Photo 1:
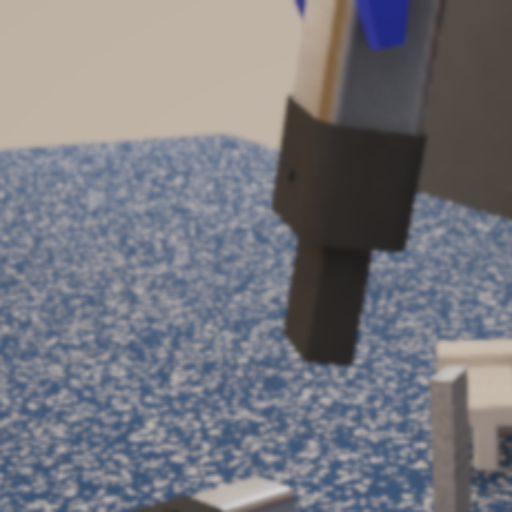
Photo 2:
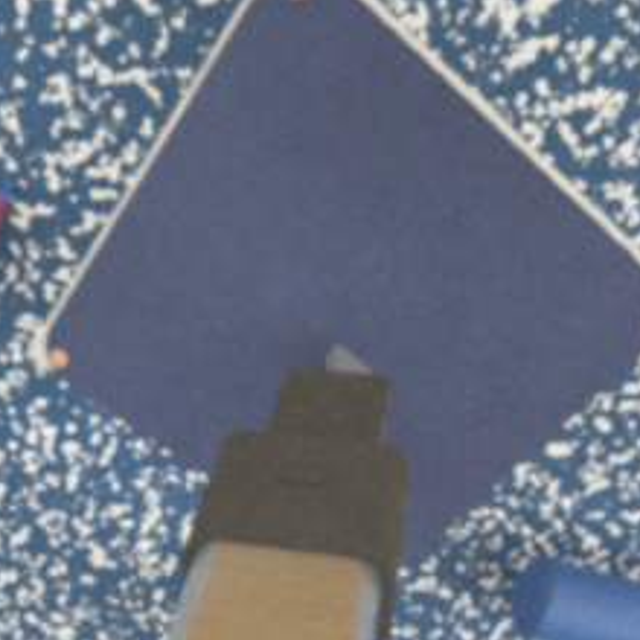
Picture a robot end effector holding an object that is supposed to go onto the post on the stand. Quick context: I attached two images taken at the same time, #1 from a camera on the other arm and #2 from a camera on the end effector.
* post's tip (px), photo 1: (448, 373)
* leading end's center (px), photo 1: (317, 350)
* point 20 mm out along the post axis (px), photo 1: (445, 266)
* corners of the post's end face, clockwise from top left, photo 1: (429, 379), (446, 365), (467, 366), (451, 380)
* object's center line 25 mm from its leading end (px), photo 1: (340, 210)
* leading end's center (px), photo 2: (337, 395)
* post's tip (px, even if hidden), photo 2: (356, 511)
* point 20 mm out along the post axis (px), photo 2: (360, 581)
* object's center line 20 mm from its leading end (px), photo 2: (316, 483)
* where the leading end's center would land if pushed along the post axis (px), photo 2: (337, 372)
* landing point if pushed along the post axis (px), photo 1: (319, 396)

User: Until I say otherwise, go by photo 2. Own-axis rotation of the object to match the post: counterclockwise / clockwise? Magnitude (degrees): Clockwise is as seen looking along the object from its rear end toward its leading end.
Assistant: 38 deg clockwise

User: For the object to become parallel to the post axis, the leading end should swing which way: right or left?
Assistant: left

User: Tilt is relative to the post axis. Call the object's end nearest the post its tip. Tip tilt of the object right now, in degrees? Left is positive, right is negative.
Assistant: -9°

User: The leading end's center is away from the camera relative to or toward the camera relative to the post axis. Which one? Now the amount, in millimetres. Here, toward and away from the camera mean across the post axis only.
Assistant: 27 mm toward

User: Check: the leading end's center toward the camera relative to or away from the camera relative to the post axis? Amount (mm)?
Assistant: 27 mm toward

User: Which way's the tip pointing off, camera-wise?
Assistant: Toward the camera.

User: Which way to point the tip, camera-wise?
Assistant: Away from the camera.

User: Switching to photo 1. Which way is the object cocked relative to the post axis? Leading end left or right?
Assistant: left
